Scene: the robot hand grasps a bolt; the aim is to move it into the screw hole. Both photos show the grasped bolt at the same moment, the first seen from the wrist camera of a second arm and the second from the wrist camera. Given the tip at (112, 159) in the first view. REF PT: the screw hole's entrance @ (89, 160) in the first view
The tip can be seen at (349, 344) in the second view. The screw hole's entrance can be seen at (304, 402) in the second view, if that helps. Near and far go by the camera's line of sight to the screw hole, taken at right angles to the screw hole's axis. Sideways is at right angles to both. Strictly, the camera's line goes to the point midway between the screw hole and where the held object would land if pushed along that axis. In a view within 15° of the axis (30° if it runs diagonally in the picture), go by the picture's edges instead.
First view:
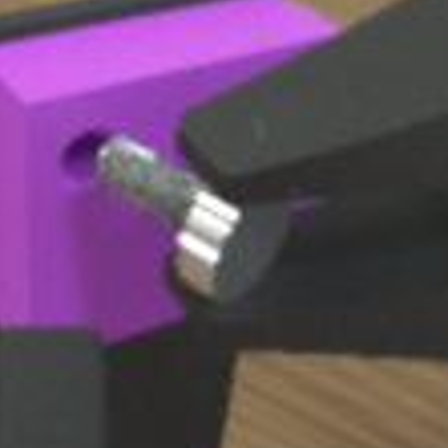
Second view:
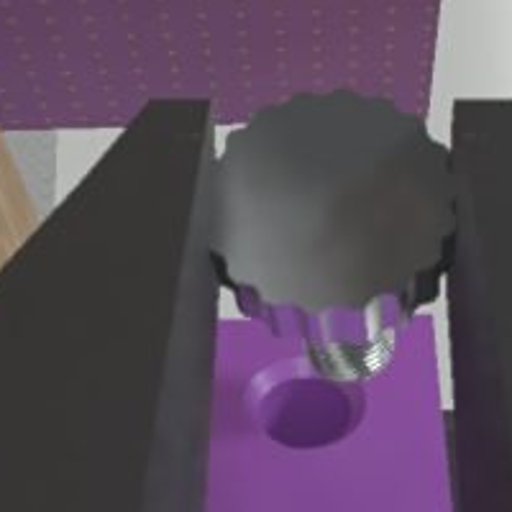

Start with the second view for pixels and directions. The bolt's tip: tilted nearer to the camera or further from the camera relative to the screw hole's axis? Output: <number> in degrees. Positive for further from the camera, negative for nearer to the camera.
18.9
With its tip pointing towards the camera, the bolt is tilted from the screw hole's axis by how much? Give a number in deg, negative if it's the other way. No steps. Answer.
-18.9
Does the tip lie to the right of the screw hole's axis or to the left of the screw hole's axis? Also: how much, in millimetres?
4.2 mm right
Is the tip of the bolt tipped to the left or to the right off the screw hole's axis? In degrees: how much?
3.4° right
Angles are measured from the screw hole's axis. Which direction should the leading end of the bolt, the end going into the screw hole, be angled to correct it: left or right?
left
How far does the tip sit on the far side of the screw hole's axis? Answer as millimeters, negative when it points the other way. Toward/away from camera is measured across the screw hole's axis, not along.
0.1
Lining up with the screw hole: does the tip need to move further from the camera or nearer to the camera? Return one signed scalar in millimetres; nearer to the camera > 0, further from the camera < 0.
0.1
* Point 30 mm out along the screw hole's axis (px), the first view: (194, 266)
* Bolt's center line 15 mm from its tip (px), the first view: (192, 204)
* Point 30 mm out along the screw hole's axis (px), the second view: (293, 145)
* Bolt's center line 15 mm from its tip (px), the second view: (338, 265)
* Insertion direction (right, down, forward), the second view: [0.02, 0.74, 0.68]
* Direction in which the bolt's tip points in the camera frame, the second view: [0.07, 0.48, 0.88]
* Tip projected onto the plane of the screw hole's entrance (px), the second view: (350, 400)
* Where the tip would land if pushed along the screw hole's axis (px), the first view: (89, 137)
